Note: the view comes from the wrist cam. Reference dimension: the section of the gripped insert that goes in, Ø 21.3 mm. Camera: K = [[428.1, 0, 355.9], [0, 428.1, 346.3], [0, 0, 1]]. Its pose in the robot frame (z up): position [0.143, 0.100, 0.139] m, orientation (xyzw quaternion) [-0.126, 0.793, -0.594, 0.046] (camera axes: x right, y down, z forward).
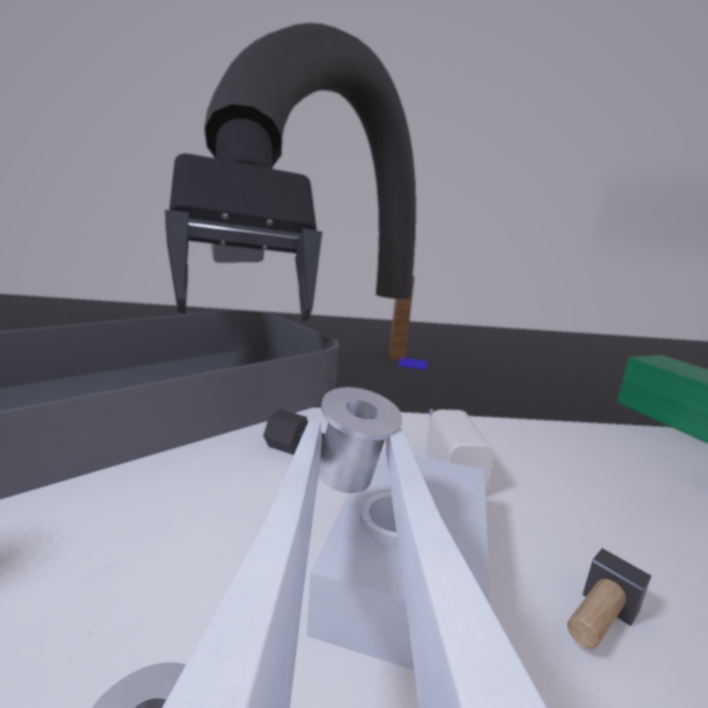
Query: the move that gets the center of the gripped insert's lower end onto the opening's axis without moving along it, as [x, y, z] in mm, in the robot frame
[-20.6, -5.7, 0.0]
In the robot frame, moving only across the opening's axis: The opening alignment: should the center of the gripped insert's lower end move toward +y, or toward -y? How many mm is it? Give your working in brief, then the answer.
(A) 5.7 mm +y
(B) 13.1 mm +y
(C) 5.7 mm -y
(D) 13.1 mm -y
Move to the right ≈ 21.3 mm, along [-0.99, -0.16, 0.00]
Move further from the camera ≈ 2.3 mm, along [0.16, -0.99, 0.00]
y: 21.3 × -0.16 + 2.3 × -0.99 = -5.7 mm
Final answer: C
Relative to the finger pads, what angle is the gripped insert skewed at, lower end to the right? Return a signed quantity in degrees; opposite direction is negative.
-14
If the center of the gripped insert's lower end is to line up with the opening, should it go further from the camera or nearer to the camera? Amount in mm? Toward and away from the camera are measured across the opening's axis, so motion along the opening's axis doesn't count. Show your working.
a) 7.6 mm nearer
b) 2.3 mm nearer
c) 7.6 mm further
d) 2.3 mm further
Lower end at x=344, y=472, opening at x=397, y=510
Gap along the axis ≈ 15.4 mm
Pushed straight in, it lands at x=341, y=507
Its miss has a component of 3.8 px nearer to the camera
Scale that way ≈ 1.68 px/mm
Offset = 3.8 / 1.68 = 2.3 mm
Final answer: d
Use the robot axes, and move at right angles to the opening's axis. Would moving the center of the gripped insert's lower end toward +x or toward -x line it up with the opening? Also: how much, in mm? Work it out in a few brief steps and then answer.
Move to the right ≈ 21.3 mm, along [-0.99, -0.16, 0.00]
Move further from the camera ≈ 2.3 mm, along [0.16, -0.99, 0.00]
x: 21.3 × -0.99 + 2.3 × 0.16 = -20.7 mm
Final answer: 20.7 mm -x
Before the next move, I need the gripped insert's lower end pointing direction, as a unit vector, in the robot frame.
[0.19, -0.07, -0.98]
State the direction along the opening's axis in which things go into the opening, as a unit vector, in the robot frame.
[0.00, 0.00, -1.00]
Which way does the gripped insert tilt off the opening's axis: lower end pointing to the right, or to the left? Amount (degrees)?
10° left
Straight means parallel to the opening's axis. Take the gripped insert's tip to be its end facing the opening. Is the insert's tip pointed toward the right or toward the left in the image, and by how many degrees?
Toward the left, 10°
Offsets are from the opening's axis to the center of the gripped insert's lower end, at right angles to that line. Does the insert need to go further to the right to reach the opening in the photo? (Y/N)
Y
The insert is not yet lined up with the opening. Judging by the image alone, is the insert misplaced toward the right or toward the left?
Toward the left
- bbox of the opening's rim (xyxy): [369, 493, 425, 530]
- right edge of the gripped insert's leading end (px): x=371, y=479
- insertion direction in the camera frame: [-0.08, 0.95, 0.29]
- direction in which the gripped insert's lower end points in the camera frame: [-0.24, 0.89, 0.39]
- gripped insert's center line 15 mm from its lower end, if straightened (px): x=347, y=436
